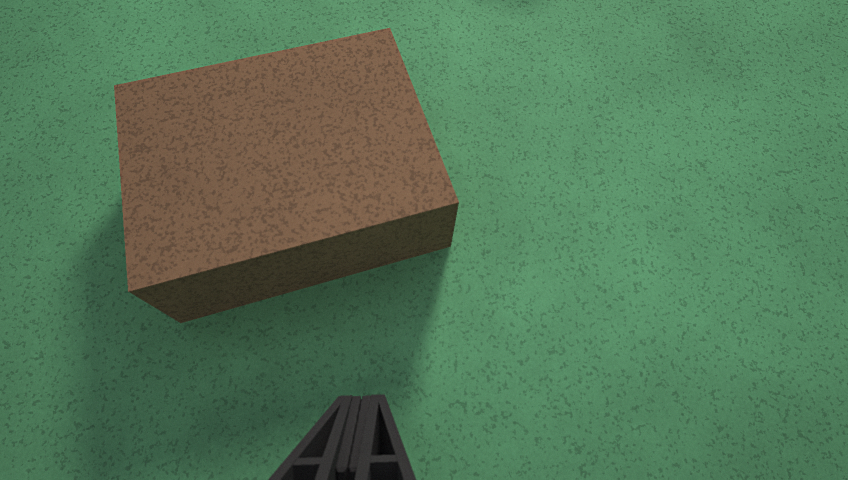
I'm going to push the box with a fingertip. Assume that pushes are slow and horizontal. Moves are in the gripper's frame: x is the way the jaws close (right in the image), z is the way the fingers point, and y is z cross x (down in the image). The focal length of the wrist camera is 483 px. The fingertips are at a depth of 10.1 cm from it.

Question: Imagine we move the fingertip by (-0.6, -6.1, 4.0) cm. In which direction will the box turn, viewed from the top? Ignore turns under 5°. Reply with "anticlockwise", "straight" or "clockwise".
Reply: anticlockwise

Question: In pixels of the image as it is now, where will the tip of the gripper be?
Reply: (347, 145)

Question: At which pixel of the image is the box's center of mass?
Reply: (289, 169)

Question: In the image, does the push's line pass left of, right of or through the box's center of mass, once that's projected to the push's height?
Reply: Right of it

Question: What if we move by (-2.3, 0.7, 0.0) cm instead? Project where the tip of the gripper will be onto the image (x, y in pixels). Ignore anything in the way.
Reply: (253, 467)
